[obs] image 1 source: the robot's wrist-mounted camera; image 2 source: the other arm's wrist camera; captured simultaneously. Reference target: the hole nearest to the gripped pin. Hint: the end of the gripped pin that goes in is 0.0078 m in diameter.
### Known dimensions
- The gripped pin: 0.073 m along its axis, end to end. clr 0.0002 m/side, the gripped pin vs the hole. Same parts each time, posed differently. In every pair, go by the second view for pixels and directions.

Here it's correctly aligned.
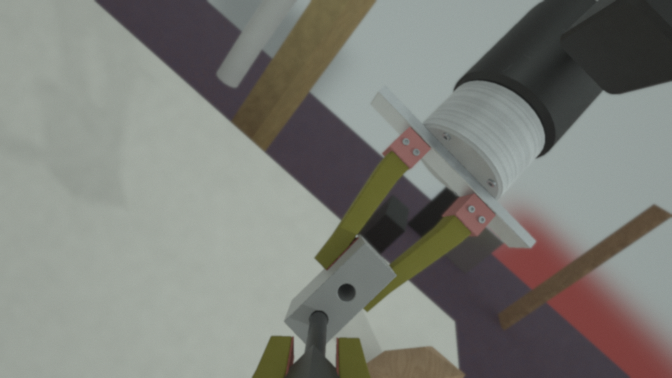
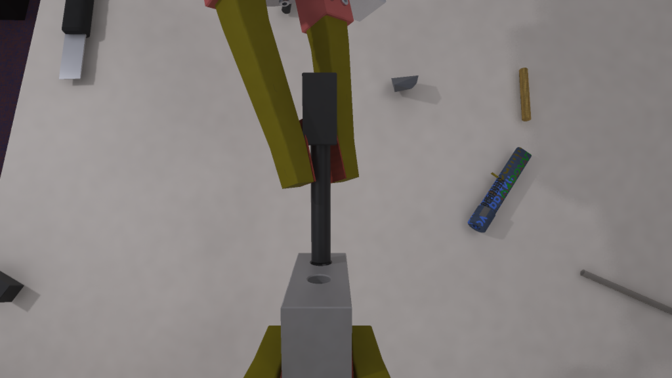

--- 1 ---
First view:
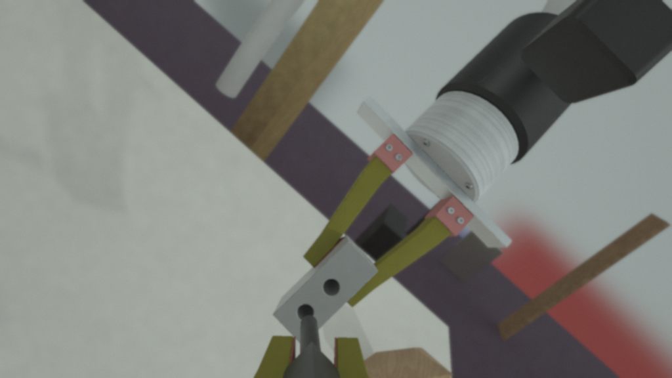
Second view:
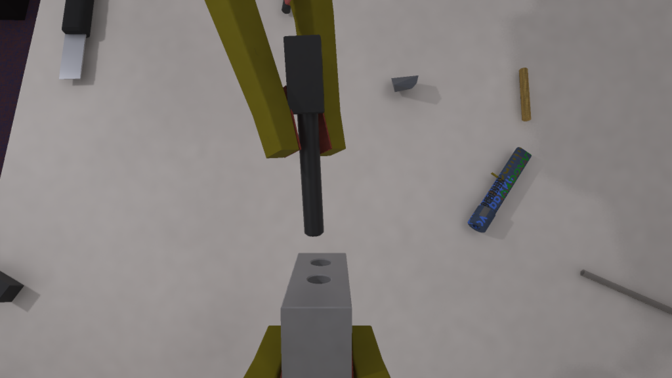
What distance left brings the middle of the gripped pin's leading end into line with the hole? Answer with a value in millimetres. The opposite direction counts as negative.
-3
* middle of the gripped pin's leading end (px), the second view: [314, 234]
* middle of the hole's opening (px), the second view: [321, 262]
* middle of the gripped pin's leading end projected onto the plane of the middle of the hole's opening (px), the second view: [314, 263]
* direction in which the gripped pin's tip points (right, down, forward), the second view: [0.04, 0.98, 0.20]
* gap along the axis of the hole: 12 mm
